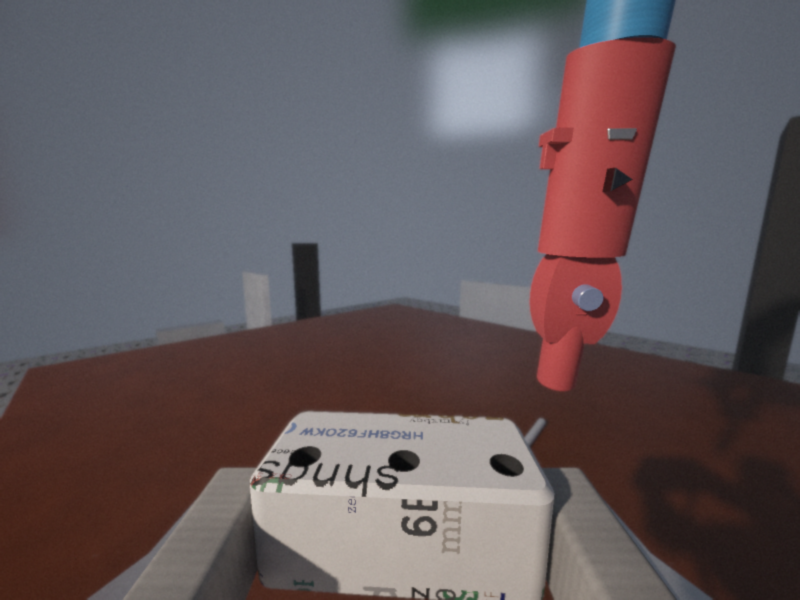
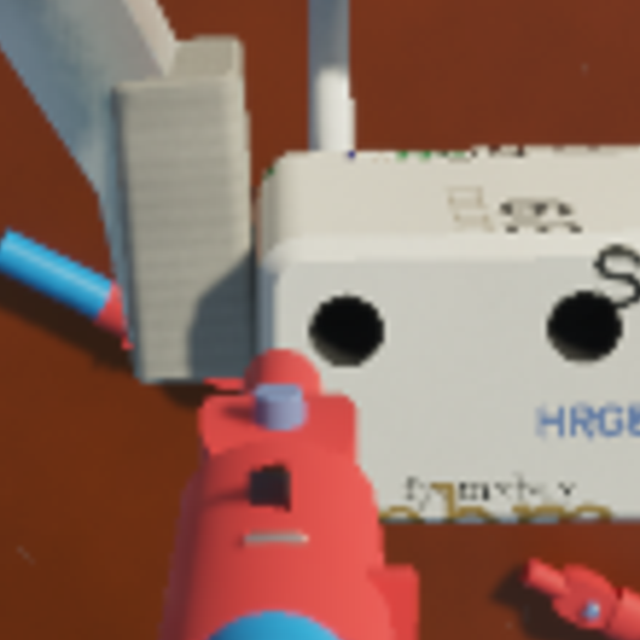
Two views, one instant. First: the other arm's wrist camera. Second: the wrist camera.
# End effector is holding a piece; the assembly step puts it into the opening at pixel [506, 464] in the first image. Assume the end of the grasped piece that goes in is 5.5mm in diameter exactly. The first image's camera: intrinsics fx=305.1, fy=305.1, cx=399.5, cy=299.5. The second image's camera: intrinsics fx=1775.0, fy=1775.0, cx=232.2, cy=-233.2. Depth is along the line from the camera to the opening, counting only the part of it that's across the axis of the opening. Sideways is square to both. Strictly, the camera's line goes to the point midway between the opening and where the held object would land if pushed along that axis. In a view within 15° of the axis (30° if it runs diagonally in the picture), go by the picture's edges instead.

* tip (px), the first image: [555, 381]
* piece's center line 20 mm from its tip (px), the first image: [579, 255]
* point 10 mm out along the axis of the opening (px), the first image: [509, 414]
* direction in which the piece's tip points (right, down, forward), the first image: [-0.01, 0.95, 0.31]
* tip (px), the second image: [281, 387]
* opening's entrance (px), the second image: [346, 331]
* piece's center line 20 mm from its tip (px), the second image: [279, 501]
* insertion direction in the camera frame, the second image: [0.02, -0.12, 0.99]
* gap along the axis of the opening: 18.6 mm
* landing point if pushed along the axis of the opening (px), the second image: [279, 277]
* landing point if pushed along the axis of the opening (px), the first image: [545, 485]

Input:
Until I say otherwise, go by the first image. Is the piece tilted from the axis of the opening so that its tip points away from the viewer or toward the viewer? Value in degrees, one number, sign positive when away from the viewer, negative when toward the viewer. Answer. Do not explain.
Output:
7.3

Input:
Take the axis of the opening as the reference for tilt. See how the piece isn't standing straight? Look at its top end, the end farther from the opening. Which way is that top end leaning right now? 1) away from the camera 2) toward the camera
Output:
2

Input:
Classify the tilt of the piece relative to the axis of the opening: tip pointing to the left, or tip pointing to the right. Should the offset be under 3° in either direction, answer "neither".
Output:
left

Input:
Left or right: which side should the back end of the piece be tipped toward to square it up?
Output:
Left

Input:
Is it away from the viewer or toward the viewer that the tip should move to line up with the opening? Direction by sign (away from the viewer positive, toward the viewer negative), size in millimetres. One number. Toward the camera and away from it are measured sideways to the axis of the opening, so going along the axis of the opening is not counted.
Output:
2.3

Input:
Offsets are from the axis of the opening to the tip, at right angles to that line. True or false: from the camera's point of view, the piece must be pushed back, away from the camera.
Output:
True
